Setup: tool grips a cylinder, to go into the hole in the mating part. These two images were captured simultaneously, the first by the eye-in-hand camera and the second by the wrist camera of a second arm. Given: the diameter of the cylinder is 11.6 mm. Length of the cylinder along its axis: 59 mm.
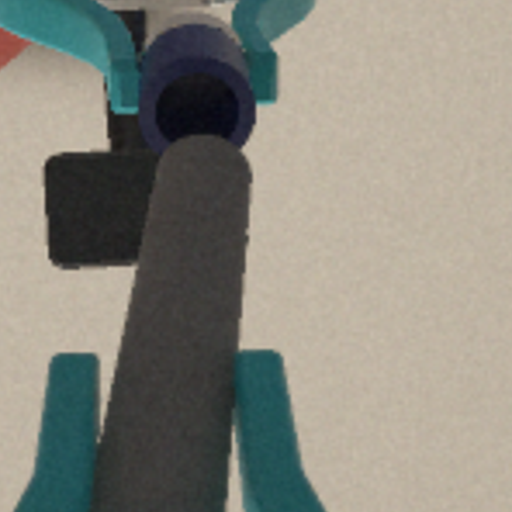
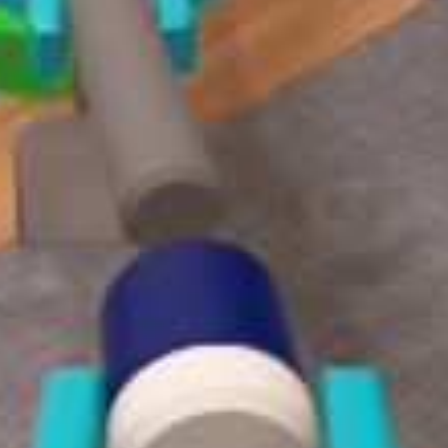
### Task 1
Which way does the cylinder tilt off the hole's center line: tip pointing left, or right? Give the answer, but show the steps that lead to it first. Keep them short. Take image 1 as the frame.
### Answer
Tip at (205, 170)
50 mm back along its center line: (160, 479)
If it were straight, that would be at (230, 413)
The difference has a component of 76.8 px left
At about 11.87 px/mm, that's 76.8 / 11.87 = 6.5 mm
Its rear end leans asin(6.5 / 50) = 7° that way, so its tip points right
Answer: Right

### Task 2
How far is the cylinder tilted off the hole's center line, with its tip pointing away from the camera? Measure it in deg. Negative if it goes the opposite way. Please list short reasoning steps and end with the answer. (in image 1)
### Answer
Tip at (205, 170)
50 mm back along its center line: (160, 479)
If it were straight, that would be at (230, 413)
The difference has a component of 66.0 px farther from the camera
At about 9.72 px/mm, that's 66.0 / 9.72 = 6.8 mm
Its rear end leans asin(6.8 / 50) = 8° that way, so its tip points closer to the camera
Answer: -8

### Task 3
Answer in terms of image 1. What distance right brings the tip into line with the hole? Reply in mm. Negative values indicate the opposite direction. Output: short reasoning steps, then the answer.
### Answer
Tip at (205, 170), hole at (197, 113)
Gap along the axis ≈ 22.2 mm
Pushed straight in, it lands at (198, 106)
Its miss has a component of 2.0 px right
Scale that way ≈ 7.09 px/mm
Offset = 2.0 / 7.09 = 0.3 mm
Answer: -0.3
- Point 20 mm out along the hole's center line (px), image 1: (202, 170)
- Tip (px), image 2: (175, 217)
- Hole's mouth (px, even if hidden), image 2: (192, 320)
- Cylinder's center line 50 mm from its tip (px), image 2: (104, 8)
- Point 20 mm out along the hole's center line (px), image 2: (175, 219)
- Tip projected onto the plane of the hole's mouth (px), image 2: (194, 328)

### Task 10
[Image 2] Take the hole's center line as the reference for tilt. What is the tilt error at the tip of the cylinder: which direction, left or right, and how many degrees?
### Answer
Right, 5°

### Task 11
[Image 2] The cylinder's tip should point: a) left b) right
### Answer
a
